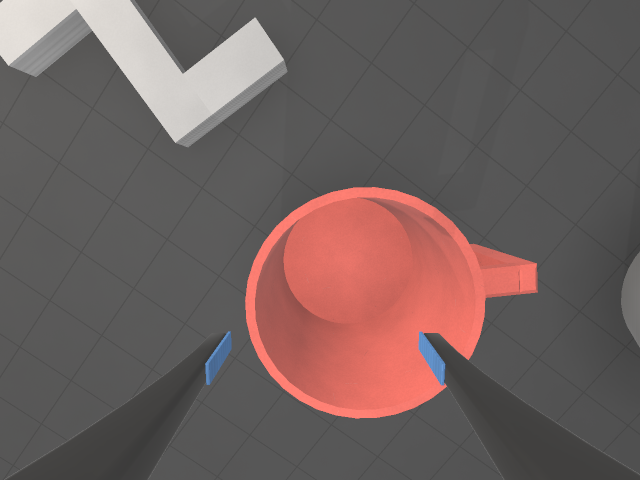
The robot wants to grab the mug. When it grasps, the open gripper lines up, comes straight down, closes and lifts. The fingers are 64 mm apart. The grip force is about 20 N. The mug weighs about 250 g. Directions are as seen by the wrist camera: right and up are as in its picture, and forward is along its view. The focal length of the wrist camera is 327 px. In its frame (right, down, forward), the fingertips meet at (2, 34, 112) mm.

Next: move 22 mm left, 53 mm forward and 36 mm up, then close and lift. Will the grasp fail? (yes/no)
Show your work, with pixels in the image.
Open fingertips: (216, 237) and (342, 237)
Their height above the table: 41 mm
Way in: clear.
The fingers overlap it by 48 mm from their tips.
Width at the pads: 6 mm
Once gripped, the pads press on it head-on.
Weight: about 250 g
Center of mass: (363, 273), 47 mm horizontally from the middle of where it's gripped
The pads can hold that.
Answer: no

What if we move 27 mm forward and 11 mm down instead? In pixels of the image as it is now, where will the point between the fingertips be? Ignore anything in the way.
(323, 346)

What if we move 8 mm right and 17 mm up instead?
(349, 290)

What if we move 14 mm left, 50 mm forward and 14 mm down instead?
(294, 336)

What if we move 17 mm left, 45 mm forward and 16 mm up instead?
(288, 278)

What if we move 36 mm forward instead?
(323, 315)

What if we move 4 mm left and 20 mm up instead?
(313, 282)

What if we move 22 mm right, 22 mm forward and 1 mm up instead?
(377, 322)

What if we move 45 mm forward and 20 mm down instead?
(323, 354)
